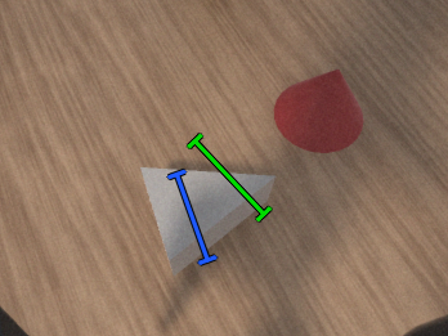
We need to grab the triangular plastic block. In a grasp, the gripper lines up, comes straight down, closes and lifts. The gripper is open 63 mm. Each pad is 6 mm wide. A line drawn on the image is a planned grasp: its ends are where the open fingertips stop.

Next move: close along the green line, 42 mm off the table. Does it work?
No
